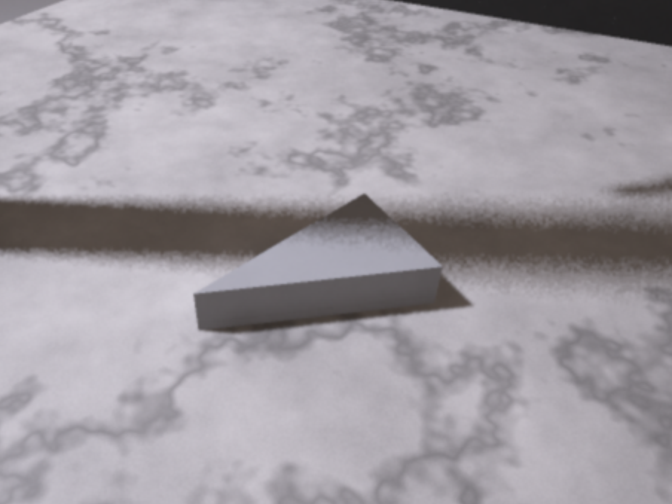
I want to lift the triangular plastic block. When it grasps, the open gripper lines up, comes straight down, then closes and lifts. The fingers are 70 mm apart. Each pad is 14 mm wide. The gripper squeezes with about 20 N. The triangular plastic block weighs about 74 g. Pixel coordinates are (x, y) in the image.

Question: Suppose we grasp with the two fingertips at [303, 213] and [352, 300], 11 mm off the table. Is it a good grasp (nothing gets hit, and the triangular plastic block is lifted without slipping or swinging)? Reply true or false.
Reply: true
